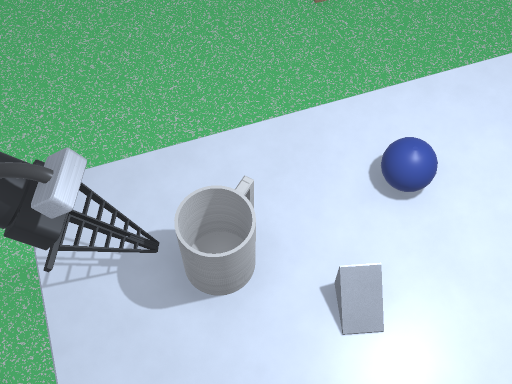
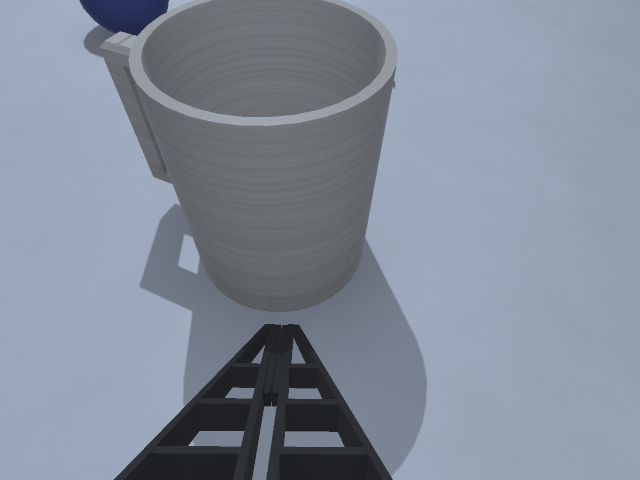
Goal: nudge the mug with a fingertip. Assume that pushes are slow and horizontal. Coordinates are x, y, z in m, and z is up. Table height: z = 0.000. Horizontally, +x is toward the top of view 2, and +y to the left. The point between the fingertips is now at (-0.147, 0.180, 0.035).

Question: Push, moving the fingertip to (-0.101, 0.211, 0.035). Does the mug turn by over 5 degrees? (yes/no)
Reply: yes
